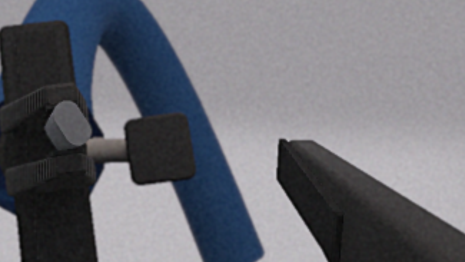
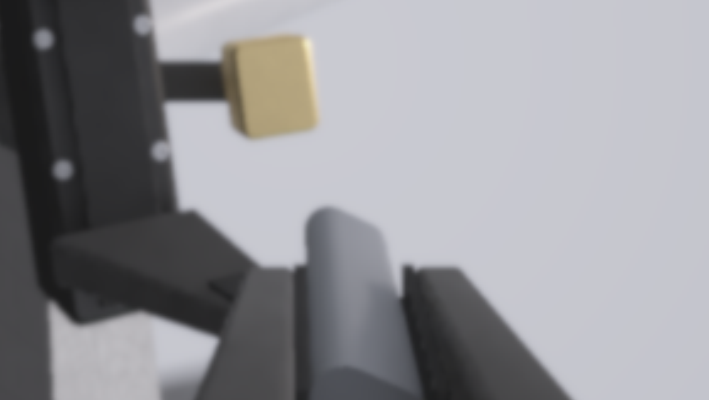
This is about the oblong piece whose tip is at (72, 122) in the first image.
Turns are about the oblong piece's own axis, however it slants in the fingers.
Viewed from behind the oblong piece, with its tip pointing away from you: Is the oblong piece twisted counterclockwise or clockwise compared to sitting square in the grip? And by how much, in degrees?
26 degrees clockwise
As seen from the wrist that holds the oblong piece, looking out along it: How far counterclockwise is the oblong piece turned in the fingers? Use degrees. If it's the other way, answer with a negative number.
-26
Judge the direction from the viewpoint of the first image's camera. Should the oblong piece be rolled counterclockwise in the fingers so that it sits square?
No
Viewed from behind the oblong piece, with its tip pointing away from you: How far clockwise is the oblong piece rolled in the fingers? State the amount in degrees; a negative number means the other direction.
26
